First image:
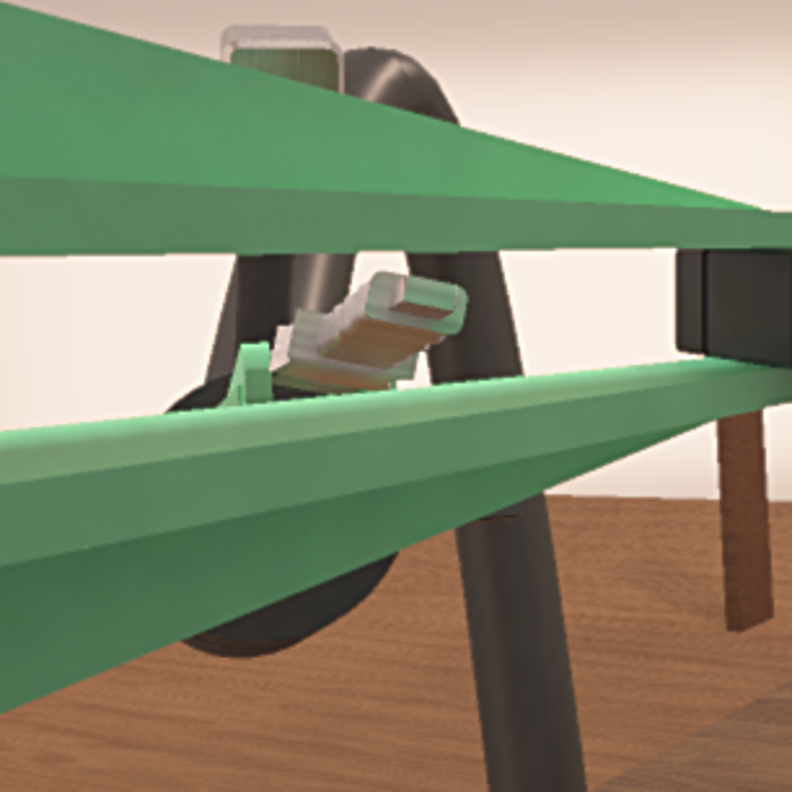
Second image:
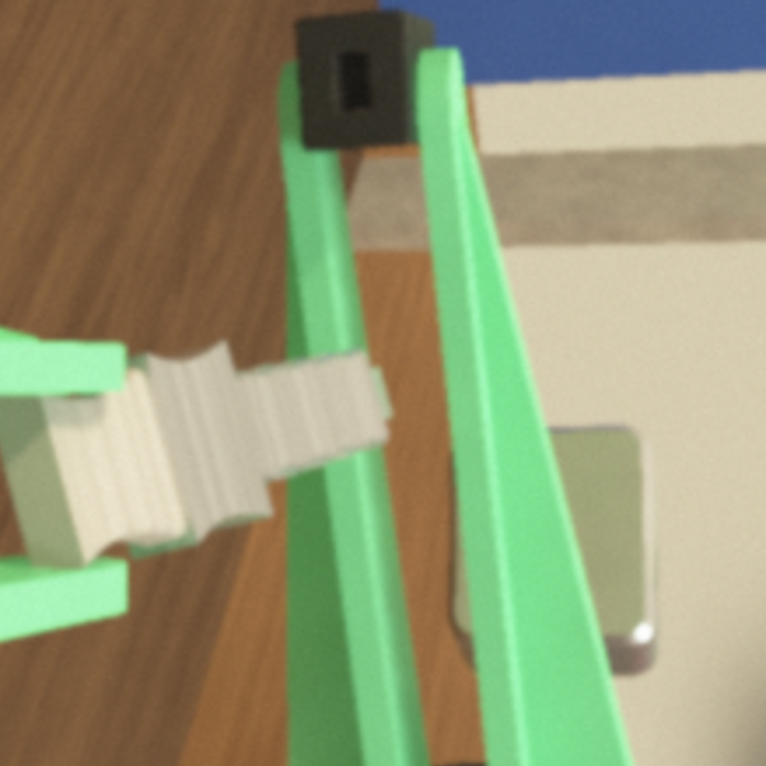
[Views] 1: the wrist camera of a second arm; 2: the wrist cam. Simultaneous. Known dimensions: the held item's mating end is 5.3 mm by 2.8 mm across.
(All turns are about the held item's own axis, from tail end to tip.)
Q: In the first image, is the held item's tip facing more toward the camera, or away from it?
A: toward
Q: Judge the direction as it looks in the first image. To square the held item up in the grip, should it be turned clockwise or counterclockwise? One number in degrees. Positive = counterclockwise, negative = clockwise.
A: 14
